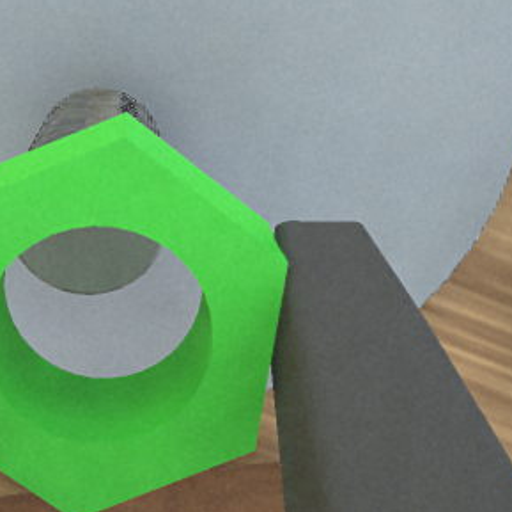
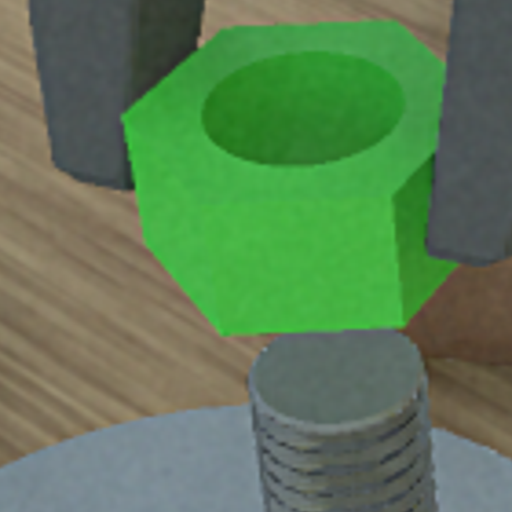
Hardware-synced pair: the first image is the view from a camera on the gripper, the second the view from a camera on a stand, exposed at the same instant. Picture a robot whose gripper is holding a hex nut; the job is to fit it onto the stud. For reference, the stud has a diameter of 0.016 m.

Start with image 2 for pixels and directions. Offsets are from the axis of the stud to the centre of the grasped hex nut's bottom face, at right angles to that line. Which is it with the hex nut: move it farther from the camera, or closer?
Move it closer to the camera, 3 mm.
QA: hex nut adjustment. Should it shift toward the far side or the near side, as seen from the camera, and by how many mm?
Near side, 3 mm
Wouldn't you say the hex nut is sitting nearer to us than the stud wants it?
No
